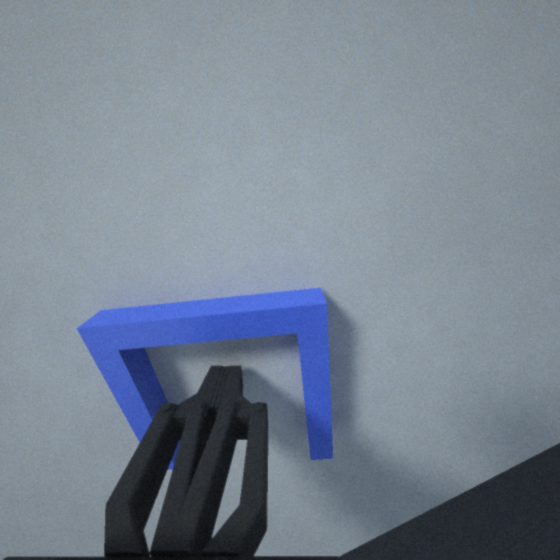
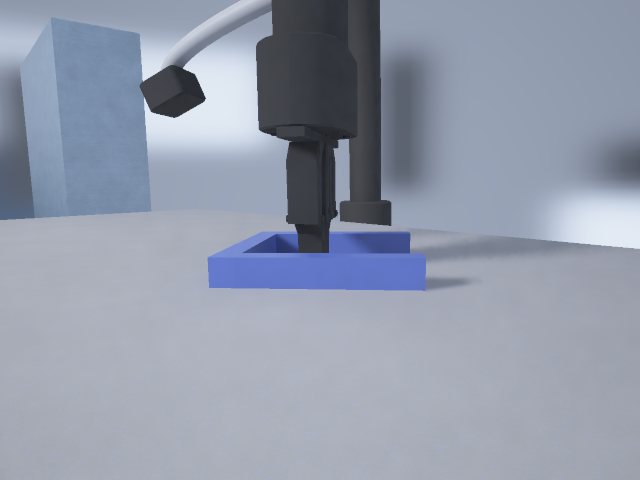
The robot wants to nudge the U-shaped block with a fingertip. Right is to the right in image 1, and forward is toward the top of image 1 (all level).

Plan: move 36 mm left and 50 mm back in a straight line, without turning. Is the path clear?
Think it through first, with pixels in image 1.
Path of the gripper's tip: (227, 376) to (181, 429)
Height above the table: 5 mm to 5 mm
After 44 mm, a finger hits the U-shaped block at (163, 442).
Answer: No
